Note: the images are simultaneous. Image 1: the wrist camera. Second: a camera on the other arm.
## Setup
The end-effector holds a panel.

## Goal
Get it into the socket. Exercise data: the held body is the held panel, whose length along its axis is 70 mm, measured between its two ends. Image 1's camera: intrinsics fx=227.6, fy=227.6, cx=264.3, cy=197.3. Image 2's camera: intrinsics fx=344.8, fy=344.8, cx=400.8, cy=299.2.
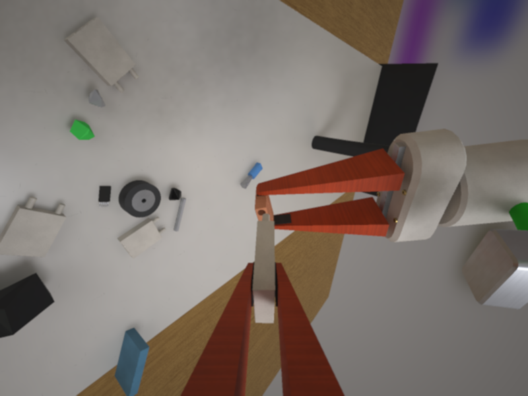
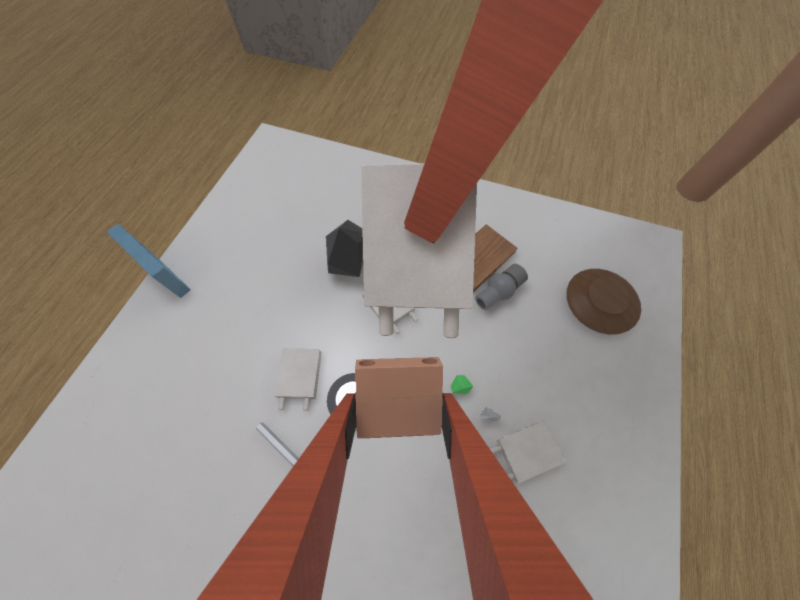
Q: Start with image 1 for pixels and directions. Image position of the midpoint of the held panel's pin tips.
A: (266, 227)
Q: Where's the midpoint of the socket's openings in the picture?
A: (264, 223)
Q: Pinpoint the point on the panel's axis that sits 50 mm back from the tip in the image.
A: (264, 280)
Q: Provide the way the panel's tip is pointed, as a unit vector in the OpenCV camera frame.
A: [0.02, -0.64, 0.77]
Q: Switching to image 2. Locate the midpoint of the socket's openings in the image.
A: (398, 362)
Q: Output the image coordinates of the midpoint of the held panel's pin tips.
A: (418, 335)
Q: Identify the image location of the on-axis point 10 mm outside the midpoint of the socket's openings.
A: (398, 340)
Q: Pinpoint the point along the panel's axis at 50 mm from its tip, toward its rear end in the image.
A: (419, 217)
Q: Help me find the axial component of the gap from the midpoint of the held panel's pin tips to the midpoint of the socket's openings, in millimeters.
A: 13.3 mm
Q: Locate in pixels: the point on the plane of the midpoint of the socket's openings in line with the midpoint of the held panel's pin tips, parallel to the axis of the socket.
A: (417, 364)
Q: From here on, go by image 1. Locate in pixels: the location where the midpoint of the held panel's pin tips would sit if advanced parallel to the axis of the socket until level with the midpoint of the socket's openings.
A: (266, 216)
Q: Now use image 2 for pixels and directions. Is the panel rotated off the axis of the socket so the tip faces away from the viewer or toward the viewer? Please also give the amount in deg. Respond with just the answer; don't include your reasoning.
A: Toward, 1°
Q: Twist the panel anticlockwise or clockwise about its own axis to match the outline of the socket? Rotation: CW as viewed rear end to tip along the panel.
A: Anticlockwise
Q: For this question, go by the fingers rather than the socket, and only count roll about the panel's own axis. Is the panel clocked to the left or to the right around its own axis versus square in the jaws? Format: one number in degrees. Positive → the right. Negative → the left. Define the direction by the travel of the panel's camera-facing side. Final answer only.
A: 0
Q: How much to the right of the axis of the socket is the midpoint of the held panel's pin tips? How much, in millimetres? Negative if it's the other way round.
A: +8.6
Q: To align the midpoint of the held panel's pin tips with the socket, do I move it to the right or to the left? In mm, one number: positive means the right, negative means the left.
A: -8.6
